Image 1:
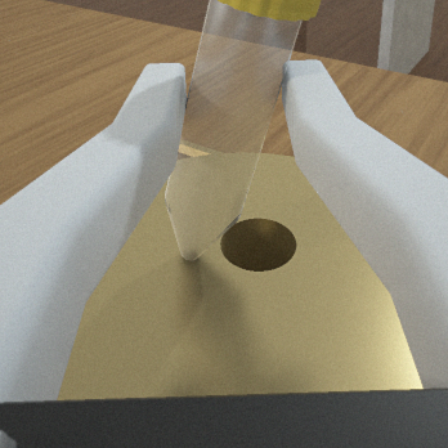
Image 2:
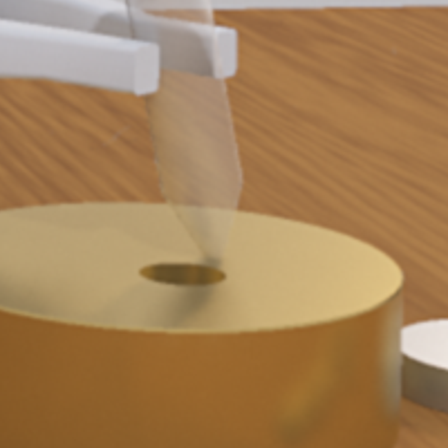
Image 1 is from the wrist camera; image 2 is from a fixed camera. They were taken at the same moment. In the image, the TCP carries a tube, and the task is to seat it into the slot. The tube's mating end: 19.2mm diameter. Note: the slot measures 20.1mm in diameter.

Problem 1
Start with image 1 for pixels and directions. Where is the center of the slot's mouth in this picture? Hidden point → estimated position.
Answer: [258, 243]

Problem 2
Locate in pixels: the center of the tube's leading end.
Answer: [189, 253]

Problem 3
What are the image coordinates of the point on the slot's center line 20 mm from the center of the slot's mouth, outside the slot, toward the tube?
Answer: [258, 179]

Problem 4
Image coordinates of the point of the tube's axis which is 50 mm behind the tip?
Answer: [235, 85]

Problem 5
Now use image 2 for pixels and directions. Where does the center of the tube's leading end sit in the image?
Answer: [214, 254]

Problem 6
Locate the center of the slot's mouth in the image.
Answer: [182, 274]

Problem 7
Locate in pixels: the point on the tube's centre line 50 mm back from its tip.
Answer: [177, 56]

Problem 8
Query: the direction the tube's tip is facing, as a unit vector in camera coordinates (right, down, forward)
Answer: [0.20, 0.96, 0.19]

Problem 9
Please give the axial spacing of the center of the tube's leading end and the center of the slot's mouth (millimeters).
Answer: 0.8 mm

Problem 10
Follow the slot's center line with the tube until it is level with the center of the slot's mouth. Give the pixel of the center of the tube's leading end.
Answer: [214, 257]

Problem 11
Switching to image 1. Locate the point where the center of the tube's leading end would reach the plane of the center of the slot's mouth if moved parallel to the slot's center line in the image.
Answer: [189, 255]

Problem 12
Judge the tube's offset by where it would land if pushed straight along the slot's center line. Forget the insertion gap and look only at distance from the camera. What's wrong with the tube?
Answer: Too close to the camera.

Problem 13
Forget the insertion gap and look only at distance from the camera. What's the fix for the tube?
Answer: Move it away from the camera.

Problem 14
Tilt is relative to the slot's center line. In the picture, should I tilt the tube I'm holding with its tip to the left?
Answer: No

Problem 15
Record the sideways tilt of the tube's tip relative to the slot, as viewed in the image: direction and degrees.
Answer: Left, 14°

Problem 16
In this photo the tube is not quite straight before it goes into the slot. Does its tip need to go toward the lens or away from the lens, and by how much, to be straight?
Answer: Toward the lens, 4°

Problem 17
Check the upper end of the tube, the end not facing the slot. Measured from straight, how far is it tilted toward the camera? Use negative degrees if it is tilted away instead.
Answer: 4°

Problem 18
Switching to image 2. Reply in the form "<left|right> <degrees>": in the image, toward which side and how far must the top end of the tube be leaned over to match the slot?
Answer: right 11

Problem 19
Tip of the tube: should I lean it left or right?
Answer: Left.
